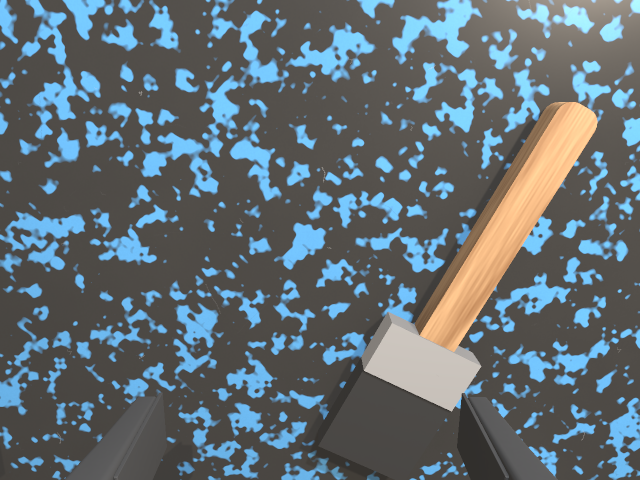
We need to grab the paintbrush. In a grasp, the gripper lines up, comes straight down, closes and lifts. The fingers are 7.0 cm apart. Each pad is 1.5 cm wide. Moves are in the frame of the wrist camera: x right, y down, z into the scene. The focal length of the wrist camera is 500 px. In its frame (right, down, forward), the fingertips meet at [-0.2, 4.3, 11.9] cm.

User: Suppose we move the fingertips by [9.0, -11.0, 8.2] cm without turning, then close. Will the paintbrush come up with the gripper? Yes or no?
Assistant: No

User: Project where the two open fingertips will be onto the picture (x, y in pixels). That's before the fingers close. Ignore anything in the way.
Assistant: [452, 72] and [625, 74]

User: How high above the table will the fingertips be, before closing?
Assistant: 0.6 cm

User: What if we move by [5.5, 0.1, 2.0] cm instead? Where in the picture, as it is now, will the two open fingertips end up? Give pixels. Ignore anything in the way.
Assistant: [387, 399] and [638, 399]

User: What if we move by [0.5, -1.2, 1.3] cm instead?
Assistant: [199, 356] and [465, 357]

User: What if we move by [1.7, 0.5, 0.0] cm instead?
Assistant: [236, 440] and [530, 440]

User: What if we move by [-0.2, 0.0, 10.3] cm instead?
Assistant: [233, 336] and [390, 336]
